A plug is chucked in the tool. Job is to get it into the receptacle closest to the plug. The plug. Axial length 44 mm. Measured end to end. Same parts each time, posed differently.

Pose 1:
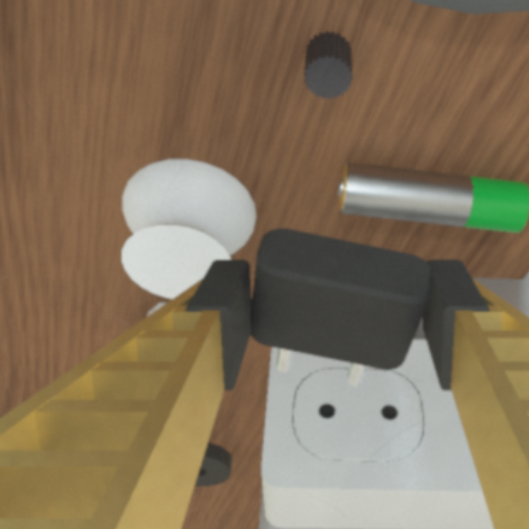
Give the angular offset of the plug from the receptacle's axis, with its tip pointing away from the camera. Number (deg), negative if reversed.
-0.6
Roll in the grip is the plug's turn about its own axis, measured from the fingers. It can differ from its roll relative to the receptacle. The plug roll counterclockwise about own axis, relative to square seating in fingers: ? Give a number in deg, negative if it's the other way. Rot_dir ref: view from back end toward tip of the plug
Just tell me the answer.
-7.4

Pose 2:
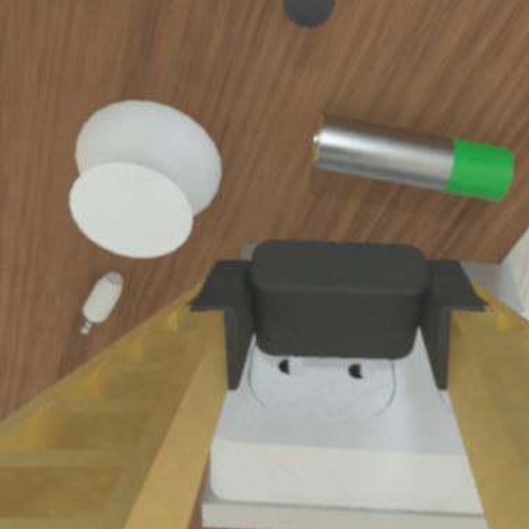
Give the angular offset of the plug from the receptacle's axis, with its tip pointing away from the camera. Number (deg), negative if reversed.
7.1
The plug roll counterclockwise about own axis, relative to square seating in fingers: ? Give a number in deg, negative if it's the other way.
-0.3

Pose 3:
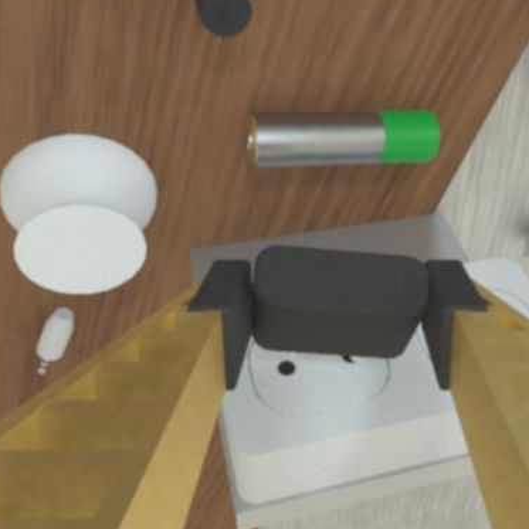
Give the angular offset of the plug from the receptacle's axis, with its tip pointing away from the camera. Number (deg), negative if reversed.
14.1
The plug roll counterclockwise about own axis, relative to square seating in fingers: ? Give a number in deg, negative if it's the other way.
-1.4

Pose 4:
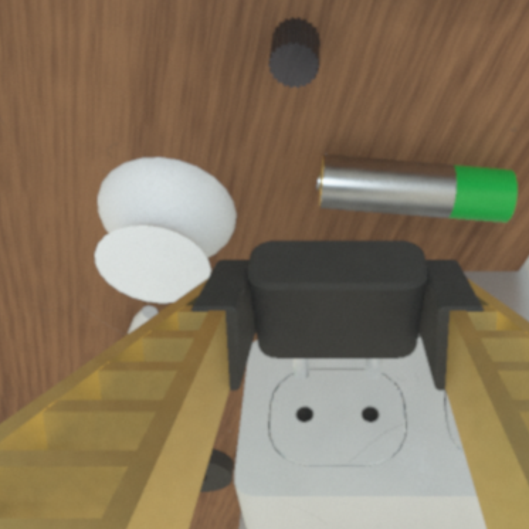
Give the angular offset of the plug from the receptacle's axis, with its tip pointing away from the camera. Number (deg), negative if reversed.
0.0
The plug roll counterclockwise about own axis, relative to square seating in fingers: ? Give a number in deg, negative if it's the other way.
0.0

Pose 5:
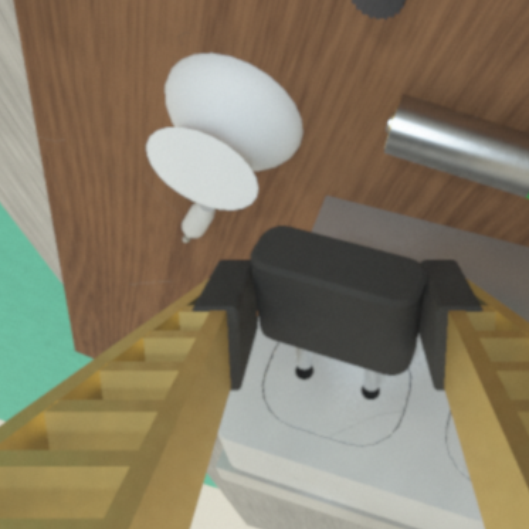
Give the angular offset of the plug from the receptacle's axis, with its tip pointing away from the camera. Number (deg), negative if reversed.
-10.8
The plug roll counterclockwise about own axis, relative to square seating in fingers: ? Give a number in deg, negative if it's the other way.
-20.5

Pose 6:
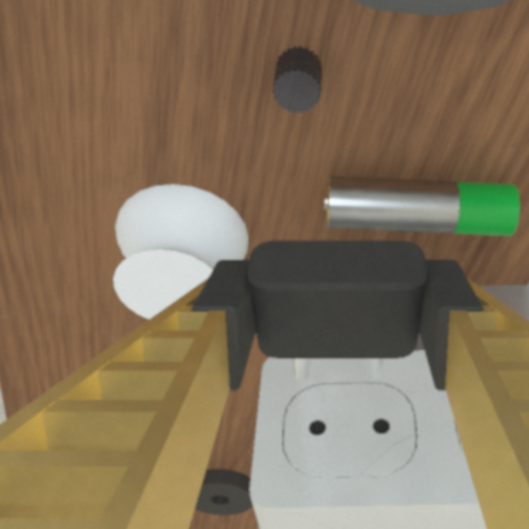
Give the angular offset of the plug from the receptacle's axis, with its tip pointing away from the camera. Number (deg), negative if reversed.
2.4
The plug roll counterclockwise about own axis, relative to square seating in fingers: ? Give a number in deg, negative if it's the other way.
0.0

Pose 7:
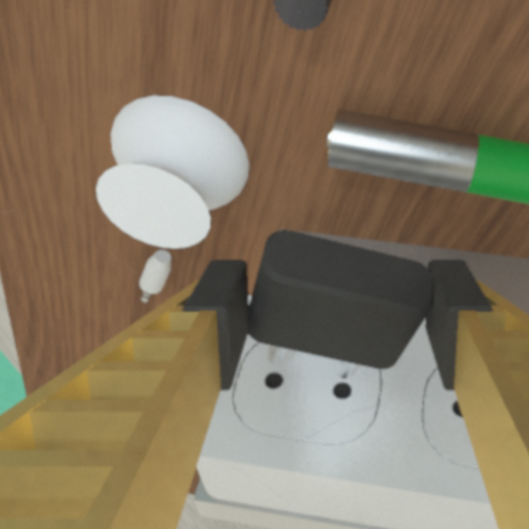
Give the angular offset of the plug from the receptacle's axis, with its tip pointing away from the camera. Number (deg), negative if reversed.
3.9
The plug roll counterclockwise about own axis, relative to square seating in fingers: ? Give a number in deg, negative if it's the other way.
-5.8
